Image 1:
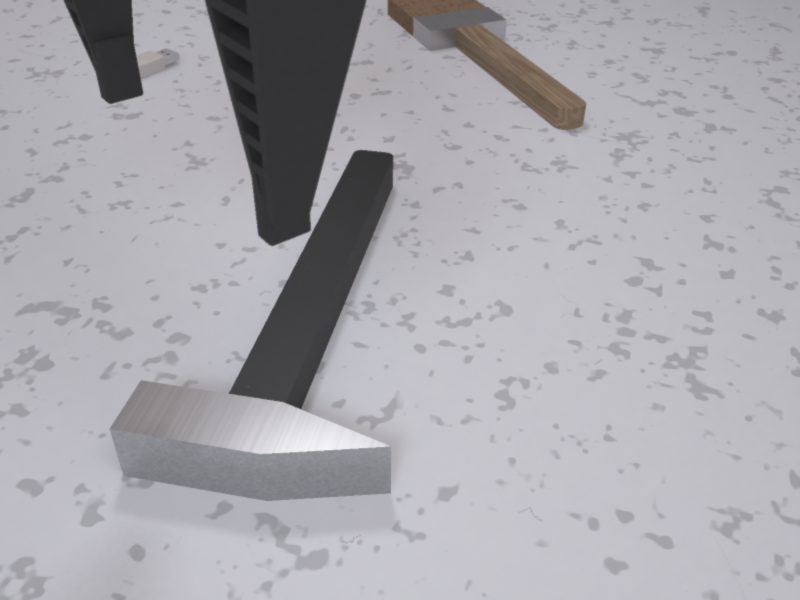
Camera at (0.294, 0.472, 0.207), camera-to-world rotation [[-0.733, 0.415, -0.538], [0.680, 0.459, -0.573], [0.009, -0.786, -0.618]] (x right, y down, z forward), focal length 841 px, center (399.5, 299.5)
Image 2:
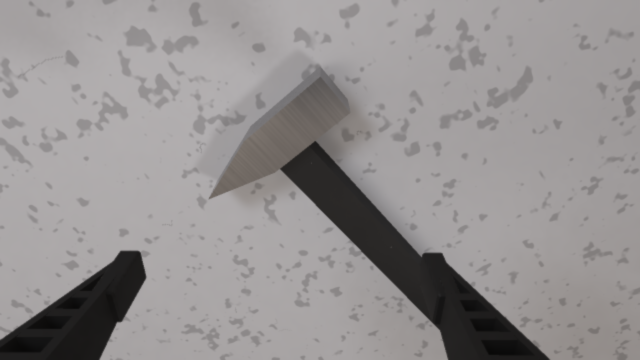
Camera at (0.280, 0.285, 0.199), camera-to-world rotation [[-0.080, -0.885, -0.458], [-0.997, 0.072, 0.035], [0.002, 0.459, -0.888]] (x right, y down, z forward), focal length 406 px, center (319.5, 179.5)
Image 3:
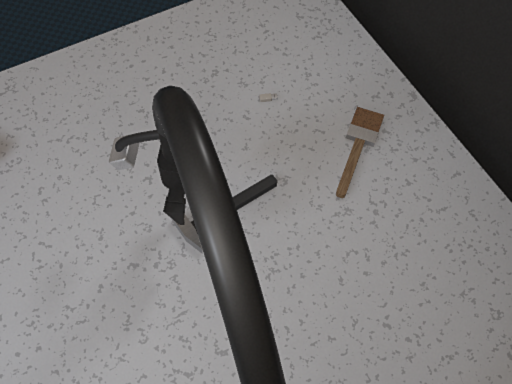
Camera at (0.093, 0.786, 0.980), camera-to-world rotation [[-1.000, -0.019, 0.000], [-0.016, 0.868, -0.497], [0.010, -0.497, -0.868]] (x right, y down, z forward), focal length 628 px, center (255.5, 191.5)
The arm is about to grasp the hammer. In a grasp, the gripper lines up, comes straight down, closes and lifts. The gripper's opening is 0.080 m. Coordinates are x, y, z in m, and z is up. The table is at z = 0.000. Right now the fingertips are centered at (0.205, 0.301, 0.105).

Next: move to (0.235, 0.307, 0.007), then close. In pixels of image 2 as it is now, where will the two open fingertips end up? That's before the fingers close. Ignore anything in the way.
(195, 80) and (364, 81)

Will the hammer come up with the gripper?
No

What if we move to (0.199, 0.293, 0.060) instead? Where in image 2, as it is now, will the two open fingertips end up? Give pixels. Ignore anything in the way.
(213, 201) and (415, 202)

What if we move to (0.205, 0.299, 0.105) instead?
(151, 263) and (427, 265)

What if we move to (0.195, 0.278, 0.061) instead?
(253, 206) and (454, 207)

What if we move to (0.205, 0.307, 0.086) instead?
(149, 228) and (390, 230)
